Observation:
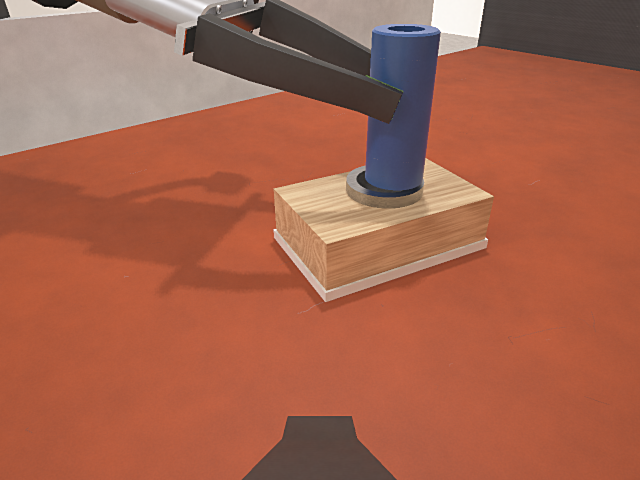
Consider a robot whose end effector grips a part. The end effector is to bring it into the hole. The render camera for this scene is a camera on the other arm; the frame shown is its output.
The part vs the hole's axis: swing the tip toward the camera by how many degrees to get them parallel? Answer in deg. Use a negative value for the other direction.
0
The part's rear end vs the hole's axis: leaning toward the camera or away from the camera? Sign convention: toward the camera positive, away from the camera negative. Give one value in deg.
0
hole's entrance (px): (385, 179)
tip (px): (393, 177)
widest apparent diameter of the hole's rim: 58 px
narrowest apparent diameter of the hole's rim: 25 px
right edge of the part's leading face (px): (422, 179)
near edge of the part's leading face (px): (392, 190)
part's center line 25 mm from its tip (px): (396, 141)
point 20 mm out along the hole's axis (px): (387, 151)
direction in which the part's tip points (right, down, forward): [0.01, 0.84, 0.54]
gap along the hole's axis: 1.9 mm
